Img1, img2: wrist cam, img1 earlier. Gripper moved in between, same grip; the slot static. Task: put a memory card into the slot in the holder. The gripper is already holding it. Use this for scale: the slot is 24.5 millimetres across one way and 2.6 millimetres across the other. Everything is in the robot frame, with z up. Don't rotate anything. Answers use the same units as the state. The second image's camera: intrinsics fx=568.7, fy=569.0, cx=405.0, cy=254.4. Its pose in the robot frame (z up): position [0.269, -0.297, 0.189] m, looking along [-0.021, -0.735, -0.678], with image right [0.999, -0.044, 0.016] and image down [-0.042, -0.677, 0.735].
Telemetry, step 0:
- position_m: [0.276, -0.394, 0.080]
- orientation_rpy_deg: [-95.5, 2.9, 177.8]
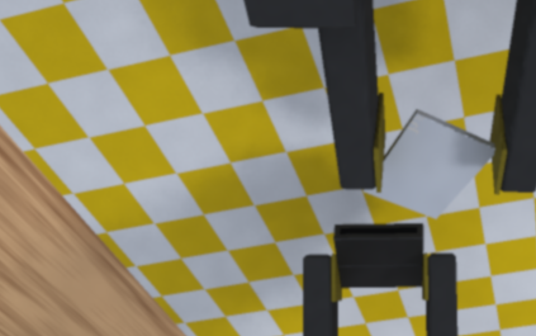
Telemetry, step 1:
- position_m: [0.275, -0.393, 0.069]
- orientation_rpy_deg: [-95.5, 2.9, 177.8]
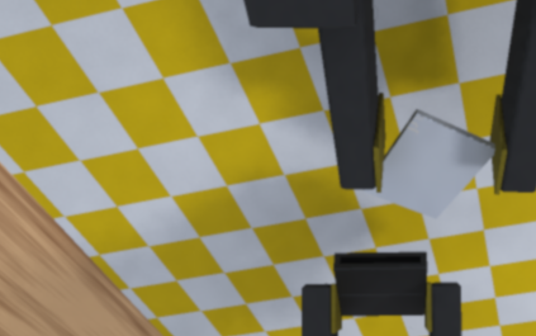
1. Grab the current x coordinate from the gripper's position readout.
0.275
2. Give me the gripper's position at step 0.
[0.276, -0.394, 0.080]
